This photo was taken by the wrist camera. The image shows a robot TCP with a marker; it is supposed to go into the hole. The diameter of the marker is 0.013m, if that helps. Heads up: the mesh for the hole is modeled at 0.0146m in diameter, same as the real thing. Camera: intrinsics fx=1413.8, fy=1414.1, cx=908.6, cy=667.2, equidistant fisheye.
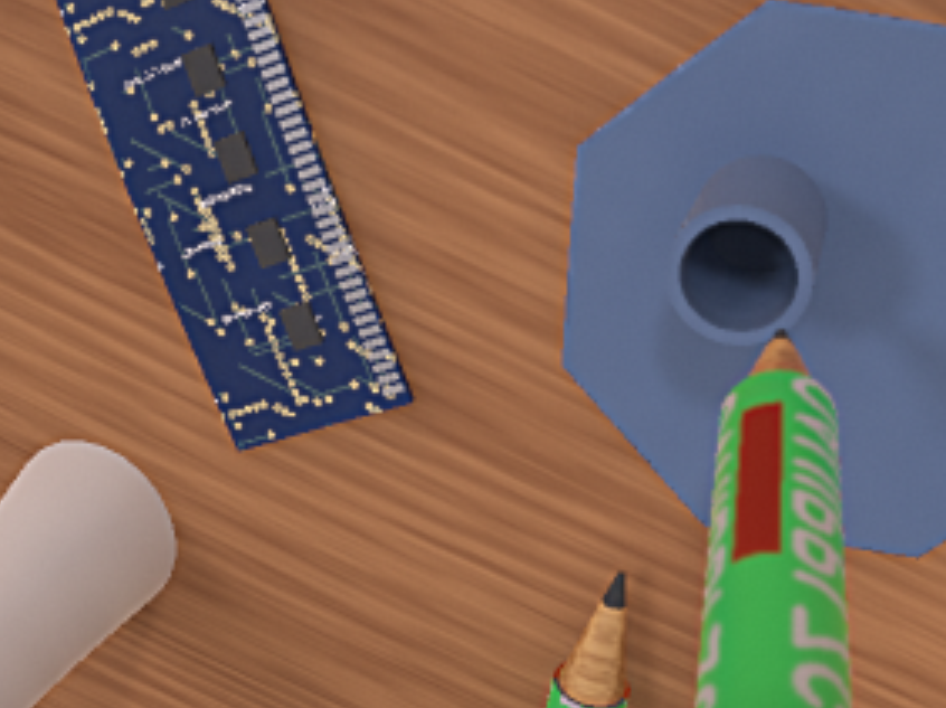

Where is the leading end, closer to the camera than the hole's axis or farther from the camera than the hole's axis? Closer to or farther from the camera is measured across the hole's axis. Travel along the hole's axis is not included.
farther

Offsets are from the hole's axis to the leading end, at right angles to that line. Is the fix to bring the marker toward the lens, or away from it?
Toward the lens, 5 mm.

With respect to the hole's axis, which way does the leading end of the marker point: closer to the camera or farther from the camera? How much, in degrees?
closer, 3°

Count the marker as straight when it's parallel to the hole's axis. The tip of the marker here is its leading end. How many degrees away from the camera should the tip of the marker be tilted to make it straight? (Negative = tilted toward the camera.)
3°

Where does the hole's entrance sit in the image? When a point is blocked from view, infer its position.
(738, 276)

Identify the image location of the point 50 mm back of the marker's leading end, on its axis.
(776, 568)

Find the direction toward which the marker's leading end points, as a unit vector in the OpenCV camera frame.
[-0.07, -0.64, 0.77]

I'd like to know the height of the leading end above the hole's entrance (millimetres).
0 mm

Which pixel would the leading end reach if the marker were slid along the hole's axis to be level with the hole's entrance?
(781, 332)

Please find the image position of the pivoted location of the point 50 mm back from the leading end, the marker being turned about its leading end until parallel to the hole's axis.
(729, 529)
